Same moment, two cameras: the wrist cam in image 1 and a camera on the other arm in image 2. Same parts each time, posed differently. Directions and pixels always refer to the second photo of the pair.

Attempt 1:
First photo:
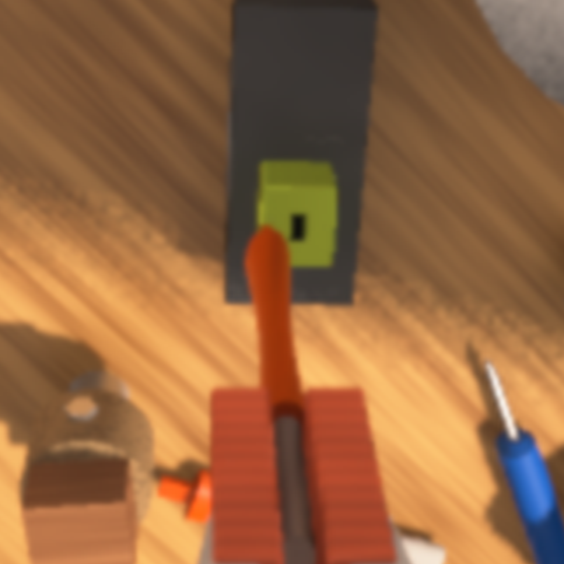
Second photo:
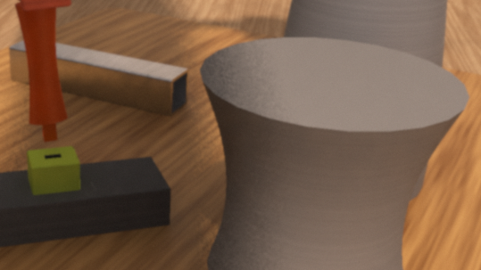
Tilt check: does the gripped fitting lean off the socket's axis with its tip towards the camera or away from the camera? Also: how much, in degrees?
0°

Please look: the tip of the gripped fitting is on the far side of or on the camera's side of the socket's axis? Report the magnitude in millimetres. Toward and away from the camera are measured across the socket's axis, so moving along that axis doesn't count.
Far side, 6.5 mm
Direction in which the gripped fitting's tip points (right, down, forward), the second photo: [0.04, 0.90, 0.43]
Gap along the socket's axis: 3.4 mm

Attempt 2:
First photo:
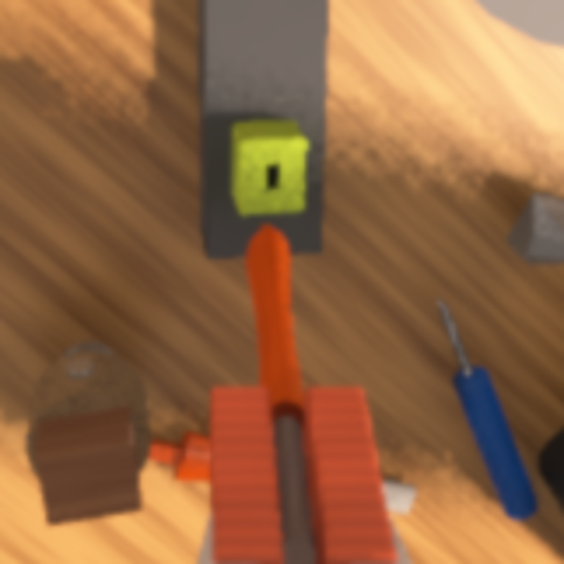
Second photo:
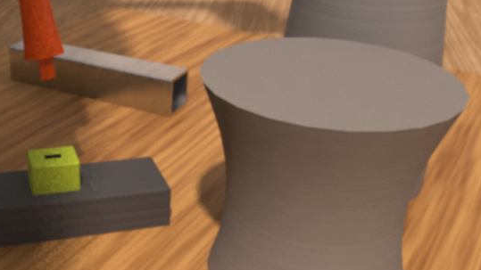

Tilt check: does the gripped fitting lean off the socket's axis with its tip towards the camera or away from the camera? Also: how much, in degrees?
Towards, 5°

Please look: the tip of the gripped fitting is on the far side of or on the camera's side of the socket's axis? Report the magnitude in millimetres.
Far side, 6.1 mm
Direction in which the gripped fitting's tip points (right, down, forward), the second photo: [0.13, 0.93, 0.35]
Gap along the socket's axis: 28.0 mm

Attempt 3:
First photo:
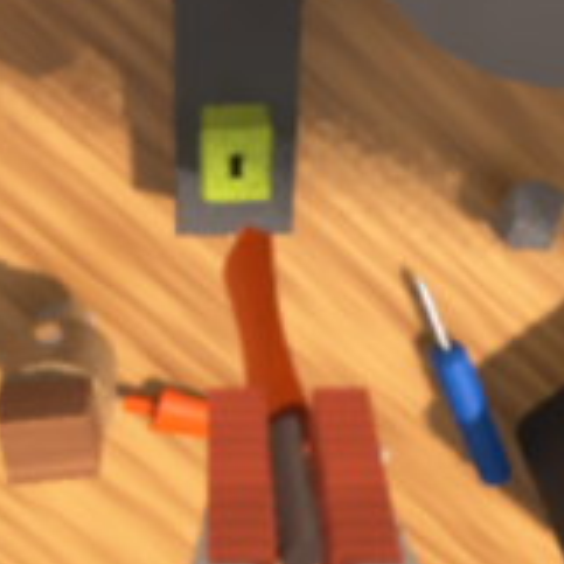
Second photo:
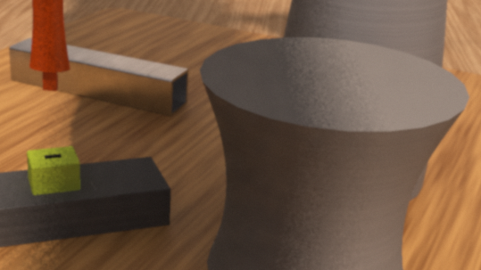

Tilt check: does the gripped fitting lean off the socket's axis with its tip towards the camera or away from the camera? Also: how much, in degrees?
Away, 3°

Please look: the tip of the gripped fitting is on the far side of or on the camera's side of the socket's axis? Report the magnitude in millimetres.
Far side, 0.1 mm
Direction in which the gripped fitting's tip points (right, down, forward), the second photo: [-0.03, 0.89, 0.45]
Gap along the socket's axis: 26.0 mm
